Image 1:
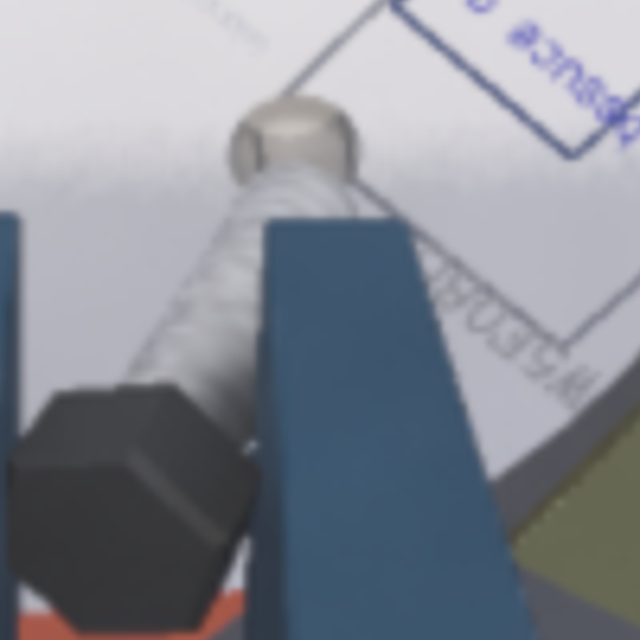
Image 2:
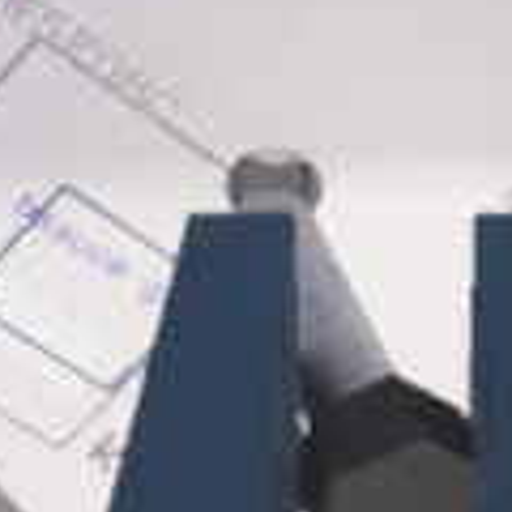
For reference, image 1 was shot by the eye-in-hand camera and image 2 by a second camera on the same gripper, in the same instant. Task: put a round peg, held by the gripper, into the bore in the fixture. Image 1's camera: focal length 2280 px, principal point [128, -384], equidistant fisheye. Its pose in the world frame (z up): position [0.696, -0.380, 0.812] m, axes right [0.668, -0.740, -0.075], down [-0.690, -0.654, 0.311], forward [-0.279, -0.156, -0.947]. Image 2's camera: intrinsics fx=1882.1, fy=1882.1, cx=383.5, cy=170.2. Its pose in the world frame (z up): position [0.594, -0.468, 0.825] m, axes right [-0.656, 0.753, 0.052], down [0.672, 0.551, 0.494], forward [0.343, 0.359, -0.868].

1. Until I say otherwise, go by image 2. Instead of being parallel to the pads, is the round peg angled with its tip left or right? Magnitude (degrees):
18° left
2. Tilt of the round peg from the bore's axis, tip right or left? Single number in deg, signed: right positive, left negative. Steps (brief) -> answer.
Tip at [269, 230]
20 mm back along its center line: [355, 404]
If it were straight, that would be at [252, 417]
The difference has a component of 101.6 px right
At about 16.22 px/mm, that's 101.6 / 16.22 = 6.3 mm
Its rear end leans asin(6.3 / 20) = 18° that way, so its tip points left
=> -18
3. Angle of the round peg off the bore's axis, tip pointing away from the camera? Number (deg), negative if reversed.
2
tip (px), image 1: [299, 218]
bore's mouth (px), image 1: [294, 153]
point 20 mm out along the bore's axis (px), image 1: [313, 354]
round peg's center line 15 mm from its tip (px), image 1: [211, 369]
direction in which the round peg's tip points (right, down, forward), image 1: [0.34, -0.24, 0.91]
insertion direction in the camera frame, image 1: [0.02, -0.26, 0.97]
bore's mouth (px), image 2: [274, 188]
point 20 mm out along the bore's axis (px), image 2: [258, 361]
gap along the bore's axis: 6.2 mm
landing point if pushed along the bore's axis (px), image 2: [273, 182]
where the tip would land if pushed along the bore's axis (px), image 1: [294, 162]
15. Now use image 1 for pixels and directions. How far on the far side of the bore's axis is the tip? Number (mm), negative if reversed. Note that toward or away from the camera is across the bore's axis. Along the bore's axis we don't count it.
0.6
